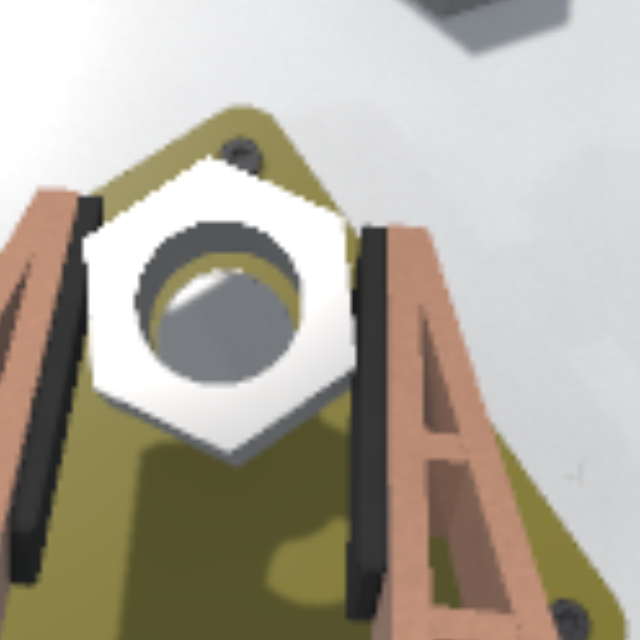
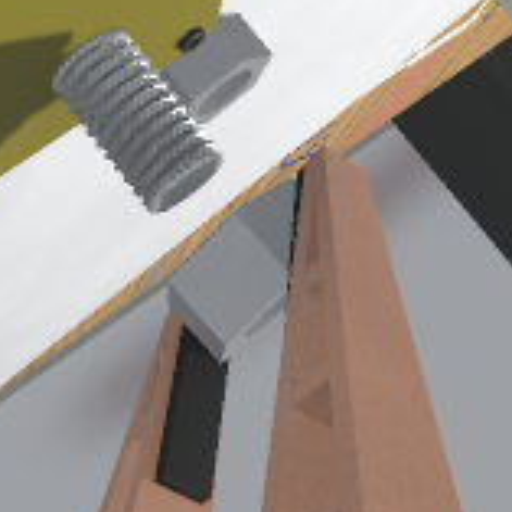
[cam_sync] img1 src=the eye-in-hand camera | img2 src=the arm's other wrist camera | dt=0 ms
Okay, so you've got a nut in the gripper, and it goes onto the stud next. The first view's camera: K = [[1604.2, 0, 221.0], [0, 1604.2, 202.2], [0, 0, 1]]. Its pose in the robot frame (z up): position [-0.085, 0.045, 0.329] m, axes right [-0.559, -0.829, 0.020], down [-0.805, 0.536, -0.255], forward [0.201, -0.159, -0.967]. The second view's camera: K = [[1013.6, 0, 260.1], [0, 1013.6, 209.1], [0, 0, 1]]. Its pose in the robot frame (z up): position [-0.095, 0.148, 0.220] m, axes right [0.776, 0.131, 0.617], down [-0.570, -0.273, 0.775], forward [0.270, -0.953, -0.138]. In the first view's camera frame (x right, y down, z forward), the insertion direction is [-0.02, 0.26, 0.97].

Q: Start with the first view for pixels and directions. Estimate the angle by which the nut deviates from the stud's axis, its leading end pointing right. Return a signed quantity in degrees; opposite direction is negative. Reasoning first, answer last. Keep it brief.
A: Leading end at [227, 327]
10 mm back along its center line: [218, 301]
If it were straight, that would be at [231, 303]
The difference has a component of 12.1 px left
At about 13.61 px/mm, that's 12.1 / 13.61 = 0.9 mm
Its rear end leans asin(0.9 / 10) = 5° that way, so its leading end points right
So: 5
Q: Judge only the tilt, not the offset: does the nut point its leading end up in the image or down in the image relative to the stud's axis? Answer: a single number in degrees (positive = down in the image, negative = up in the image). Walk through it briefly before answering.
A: Leading end at [227, 327]
10 mm back along its center line: [218, 301]
If it were straight, that would be at [231, 303]
The difference has a component of 1.3 px up in the image
At about 13.38 px/mm, that's 1.3 / 13.38 = 0.1 mm
Its rear end leans asin(0.1 / 10) = 1° that way, so its leading end points down in the image
So: 1
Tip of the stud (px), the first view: [226, 337]
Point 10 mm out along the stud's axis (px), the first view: [229, 314]
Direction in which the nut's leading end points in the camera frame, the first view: [0.07, 0.26, 0.96]
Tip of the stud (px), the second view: [188, 186]
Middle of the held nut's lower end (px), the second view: [226, 240]
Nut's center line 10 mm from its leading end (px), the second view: [282, 301]
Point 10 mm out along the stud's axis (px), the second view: [238, 250]
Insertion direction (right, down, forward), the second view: [-0.62, -0.77, 0.14]
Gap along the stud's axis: 8.3 mm
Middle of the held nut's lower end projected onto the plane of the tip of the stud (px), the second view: [185, 187]
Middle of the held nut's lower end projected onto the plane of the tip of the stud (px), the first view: [225, 345]
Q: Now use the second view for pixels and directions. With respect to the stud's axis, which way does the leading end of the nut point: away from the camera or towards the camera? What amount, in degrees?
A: Away, 3°
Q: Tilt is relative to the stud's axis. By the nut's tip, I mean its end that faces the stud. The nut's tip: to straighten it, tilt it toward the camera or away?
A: Toward, by 3°.
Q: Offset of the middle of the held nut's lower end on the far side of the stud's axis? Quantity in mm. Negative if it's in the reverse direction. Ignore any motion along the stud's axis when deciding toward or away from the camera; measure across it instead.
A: -0.5
